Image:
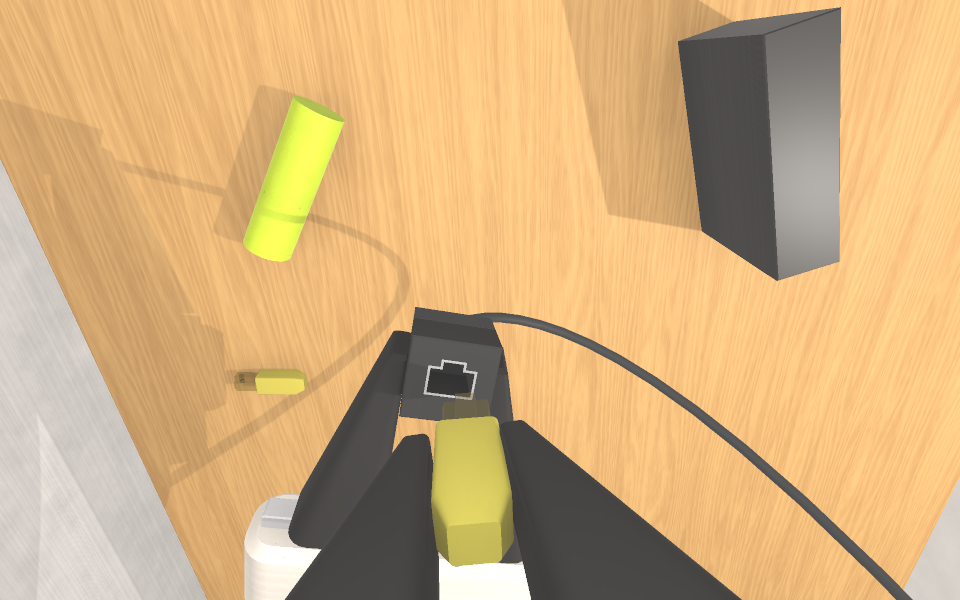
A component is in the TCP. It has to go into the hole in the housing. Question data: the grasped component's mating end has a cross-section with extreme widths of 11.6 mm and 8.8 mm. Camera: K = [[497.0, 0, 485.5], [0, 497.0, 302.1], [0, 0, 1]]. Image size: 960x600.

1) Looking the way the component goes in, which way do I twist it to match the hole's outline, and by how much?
Clockwise, 14°
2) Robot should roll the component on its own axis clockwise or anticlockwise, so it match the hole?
clockwise
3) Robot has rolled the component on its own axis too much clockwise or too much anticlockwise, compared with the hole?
anticlockwise
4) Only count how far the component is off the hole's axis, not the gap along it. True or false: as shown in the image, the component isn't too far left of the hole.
True
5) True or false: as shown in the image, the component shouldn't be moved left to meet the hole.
False
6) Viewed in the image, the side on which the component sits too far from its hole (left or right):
Right
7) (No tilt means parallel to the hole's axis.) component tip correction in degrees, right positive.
-2
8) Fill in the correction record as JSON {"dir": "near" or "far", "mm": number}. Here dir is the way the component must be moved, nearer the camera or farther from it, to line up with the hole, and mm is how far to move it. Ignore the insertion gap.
{"dir": "near", "mm": 4.7}
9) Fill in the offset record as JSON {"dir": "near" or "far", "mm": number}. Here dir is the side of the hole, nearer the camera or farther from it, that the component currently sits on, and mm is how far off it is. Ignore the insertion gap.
{"dir": "far", "mm": 4.7}
